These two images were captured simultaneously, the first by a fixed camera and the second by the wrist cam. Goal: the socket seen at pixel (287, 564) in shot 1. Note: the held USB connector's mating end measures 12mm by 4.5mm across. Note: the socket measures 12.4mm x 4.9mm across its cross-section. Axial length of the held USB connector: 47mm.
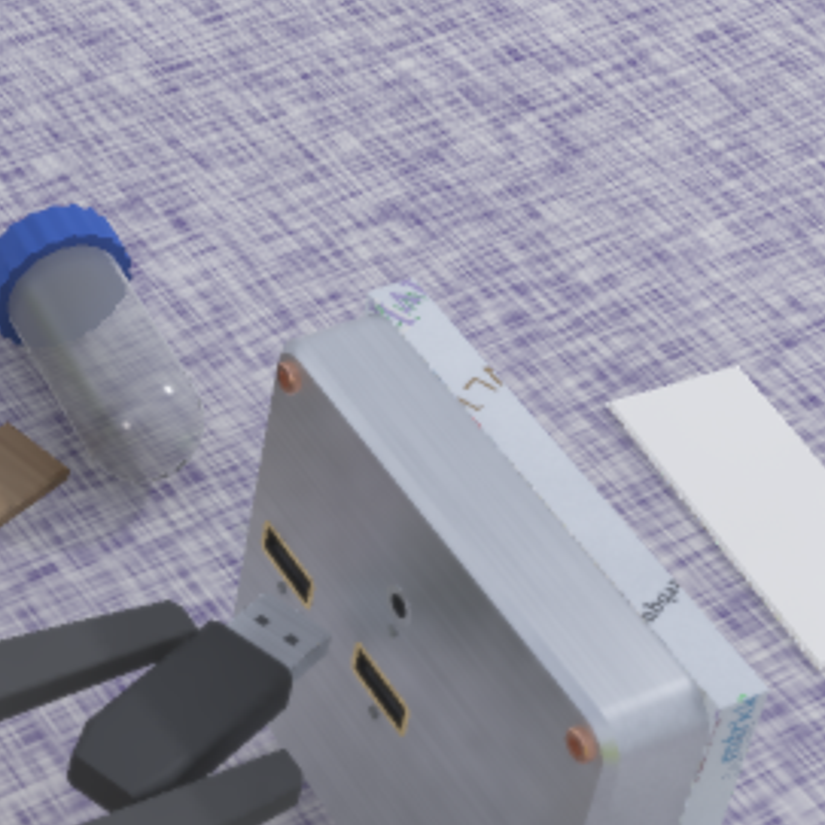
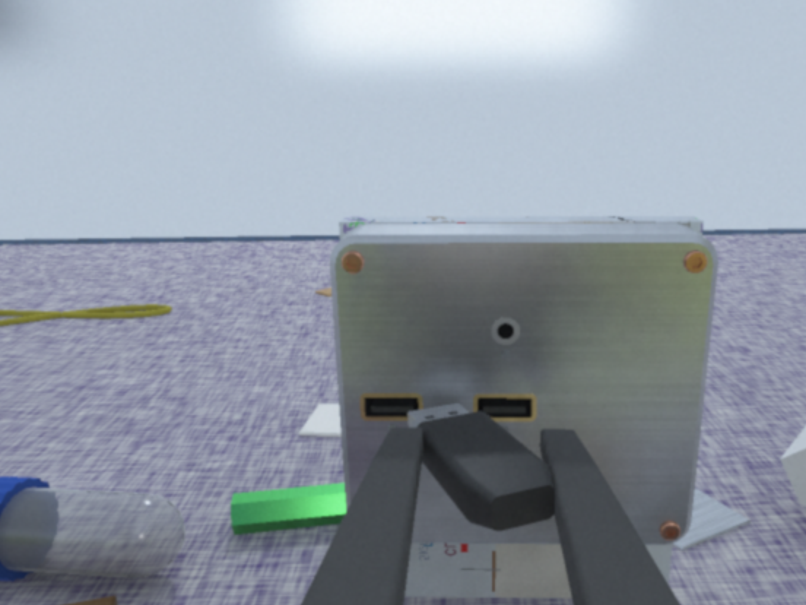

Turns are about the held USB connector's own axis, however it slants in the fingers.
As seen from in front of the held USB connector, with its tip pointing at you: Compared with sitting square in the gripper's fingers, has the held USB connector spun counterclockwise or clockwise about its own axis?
clockwise
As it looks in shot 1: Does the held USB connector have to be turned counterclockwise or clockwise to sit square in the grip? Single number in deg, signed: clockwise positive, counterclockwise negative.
+4
